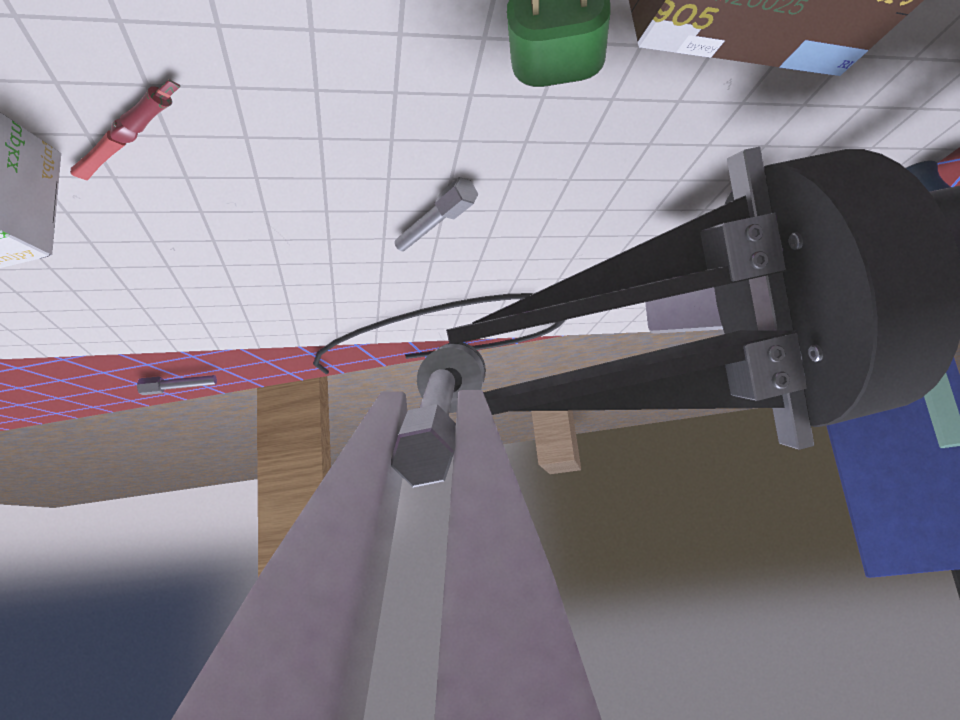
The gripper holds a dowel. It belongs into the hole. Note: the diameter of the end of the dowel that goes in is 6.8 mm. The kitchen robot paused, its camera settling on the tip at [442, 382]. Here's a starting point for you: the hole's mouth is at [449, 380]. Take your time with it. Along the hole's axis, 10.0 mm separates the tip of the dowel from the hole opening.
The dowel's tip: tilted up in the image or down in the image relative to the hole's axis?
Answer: up

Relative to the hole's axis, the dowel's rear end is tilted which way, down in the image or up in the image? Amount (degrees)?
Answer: down, 9°

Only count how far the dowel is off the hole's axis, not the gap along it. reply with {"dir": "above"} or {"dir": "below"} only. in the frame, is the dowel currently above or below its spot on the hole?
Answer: {"dir": "above"}

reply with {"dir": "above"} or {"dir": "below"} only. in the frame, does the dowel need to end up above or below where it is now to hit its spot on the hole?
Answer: {"dir": "below"}

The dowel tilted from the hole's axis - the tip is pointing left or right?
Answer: left

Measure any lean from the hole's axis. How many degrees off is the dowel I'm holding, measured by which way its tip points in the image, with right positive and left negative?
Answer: -2°
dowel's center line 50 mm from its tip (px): [422, 454]
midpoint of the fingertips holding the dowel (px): [433, 412]
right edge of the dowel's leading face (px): [455, 381]
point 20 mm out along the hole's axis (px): [441, 390]
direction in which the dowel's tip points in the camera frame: [0.02, -0.24, 0.97]
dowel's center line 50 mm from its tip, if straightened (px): [414, 414]
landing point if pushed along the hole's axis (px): [445, 377]
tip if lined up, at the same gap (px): [445, 385]
